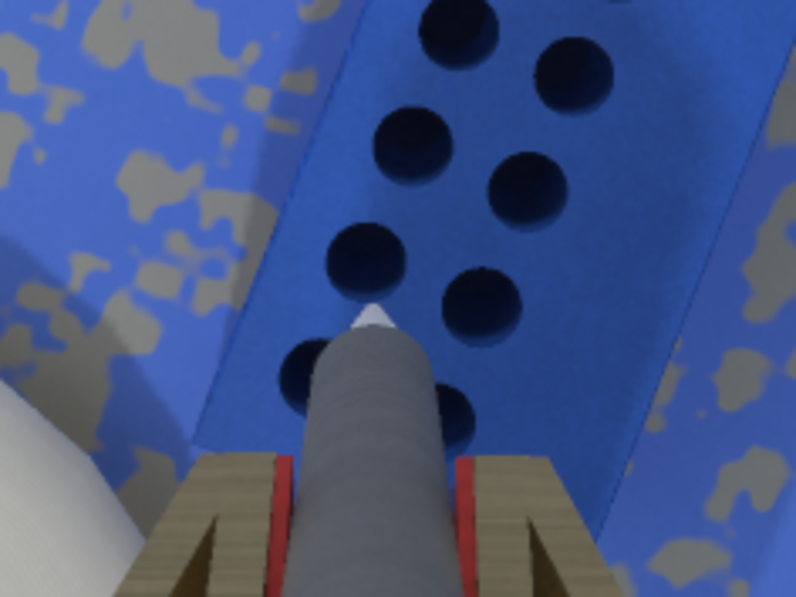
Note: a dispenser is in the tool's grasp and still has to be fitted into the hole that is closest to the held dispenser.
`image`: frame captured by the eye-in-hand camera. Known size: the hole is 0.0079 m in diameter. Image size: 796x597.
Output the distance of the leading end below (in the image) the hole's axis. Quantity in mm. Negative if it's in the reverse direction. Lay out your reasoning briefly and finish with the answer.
Leading end at x=373, y=311, hole at x=366, y=262
Gap along the axis ≈ 23.4 mm
Pushed straight in, it lands at x=375, y=264
Its miss has a component of 2.1 px toward the bottom of the picture
Scale that way ≈ 10.29 px/mm
Offset = 2.1 / 10.29 = 0.2 mm
So: 0.2
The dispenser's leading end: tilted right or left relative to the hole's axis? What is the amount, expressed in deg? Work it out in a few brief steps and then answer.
Leading end at x=373, y=311
50 mm back along its center line: x=372, y=447
If it were straight, that would be at x=367, y=466
The difference has a component of 5.7 px right
At about 15.87 px/mm, that's 5.7 / 15.87 = 0.4 mm
Its tail end leans asin(0.4 / 50) = 0° that way
So: 0 degrees
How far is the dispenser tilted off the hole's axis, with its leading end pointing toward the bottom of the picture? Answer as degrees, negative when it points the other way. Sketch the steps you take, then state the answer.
Leading end at x=373, y=311
50 mm back along its center line: x=372, y=447
If it were straight, that would be at x=367, y=466
The difference has a component of 18.6 px toward the top of the picture
At about 15.84 px/mm, that's 18.6 / 15.84 = 1.2 mm
Its tail end leans asin(1.2 / 50) = 1° that way, so its leading end points toward the bottom of the picture
So: 1
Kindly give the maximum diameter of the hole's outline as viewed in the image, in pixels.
82 px
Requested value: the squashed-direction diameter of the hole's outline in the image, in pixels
81 px
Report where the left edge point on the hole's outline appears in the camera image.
x=325, y=263
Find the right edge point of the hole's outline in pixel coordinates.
x=407, y=262
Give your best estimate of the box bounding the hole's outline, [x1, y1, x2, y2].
[325, 221, 407, 303]
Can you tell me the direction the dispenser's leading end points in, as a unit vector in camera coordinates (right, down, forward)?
[-0.07, 0.03, 1.00]
